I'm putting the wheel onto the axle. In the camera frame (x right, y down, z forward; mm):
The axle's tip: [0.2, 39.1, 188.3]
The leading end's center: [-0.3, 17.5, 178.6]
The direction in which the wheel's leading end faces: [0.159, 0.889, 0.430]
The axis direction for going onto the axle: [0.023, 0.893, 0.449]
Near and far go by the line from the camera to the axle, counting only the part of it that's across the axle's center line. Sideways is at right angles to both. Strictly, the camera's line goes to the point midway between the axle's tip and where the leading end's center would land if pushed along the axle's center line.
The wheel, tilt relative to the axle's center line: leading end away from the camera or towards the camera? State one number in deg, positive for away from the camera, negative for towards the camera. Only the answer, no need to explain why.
-1
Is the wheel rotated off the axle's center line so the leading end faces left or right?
Right
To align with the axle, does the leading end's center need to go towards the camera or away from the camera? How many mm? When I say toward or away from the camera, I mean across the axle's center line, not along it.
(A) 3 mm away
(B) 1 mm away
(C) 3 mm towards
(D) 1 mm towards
D
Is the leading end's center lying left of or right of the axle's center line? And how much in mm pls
0 mm
